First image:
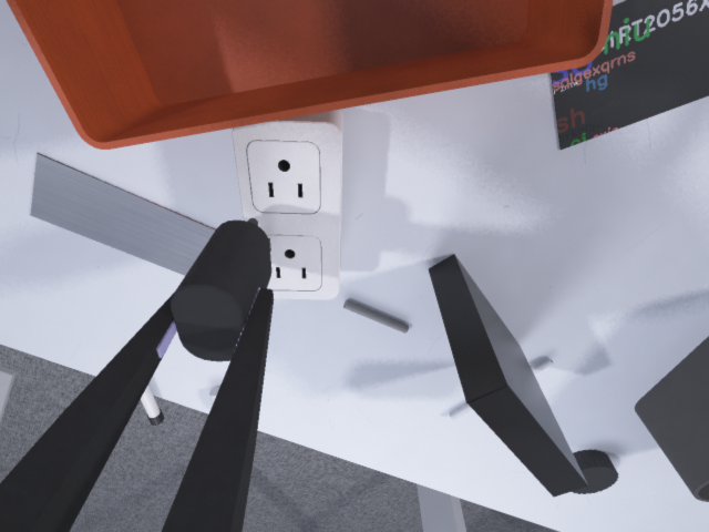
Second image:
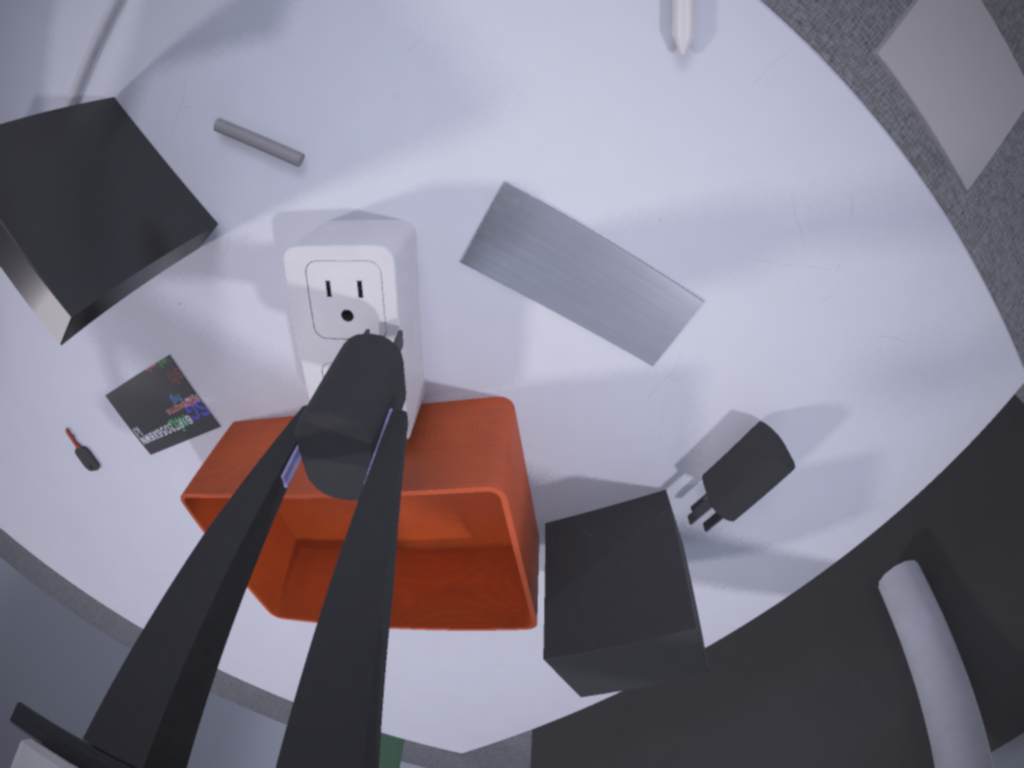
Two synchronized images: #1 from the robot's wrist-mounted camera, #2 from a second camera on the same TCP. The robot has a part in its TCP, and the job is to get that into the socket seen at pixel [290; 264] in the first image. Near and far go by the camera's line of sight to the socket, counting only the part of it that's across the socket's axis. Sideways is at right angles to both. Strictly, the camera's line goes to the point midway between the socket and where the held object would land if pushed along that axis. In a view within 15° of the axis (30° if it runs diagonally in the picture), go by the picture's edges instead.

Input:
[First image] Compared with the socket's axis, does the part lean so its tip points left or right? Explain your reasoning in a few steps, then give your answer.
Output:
Tip at [254, 233]
50 mm back along its center line: [221, 301]
If it were straight, that would be at [226, 302]
The difference has a component of 4.8 px left
At about 2.93 px/mm, that's 4.8 / 2.93 = 1.6 mm
Its tail end leans asin(1.6 / 50) = 2° that way, so its tip points right
Answer: right
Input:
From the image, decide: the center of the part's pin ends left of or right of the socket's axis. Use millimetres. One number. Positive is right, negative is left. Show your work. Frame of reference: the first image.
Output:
Tip at [254, 233], socket at [290, 264]
Gap along the axis ≈ 2.4 mm
Pushed straight in, it lands at [255, 231]
Its miss has a component of 43.2 px left
Scale that way ≈ 2.14 px/mm
Offset = 43.2 / 2.14 = 20.2 mm
Answer: -20.2
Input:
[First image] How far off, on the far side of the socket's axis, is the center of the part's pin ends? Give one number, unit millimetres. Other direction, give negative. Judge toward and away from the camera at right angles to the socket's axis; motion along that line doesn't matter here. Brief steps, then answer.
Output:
The first image: tip at [254, 233], socket at [290, 264]
The second image: tip at [386, 348], socket at [345, 301]
Let g be the gap along the axis, d the offset away from the first image's camera, and s the offset to the right in the first image
s ≈ -20.2 mm
In the first image it looks -10.1 mm out along the axis: 0.56 g + 0.82 d + 0.07 s = -10.1
In the second image it looks 3.9 mm out along the axis: 0.53 g - 0.78 d + 0.34 s = 3.9
Solving: g = 2.4 mm, d = -12.2 mm
Answer: -12.2
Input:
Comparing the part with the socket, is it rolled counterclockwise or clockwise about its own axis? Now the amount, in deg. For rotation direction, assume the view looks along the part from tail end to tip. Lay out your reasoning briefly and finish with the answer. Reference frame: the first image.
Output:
Across its tip, its midline runs from [239, 232] to [270, 234]
Matched to the socket, that would run from [239, 232] to [270, 234]
So it's rolled about 0°
Answer: 0°
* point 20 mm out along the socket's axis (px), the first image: [284, 288]
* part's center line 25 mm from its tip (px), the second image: [369, 385]
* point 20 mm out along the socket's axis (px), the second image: [326, 325]
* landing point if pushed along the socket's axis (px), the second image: [387, 345]
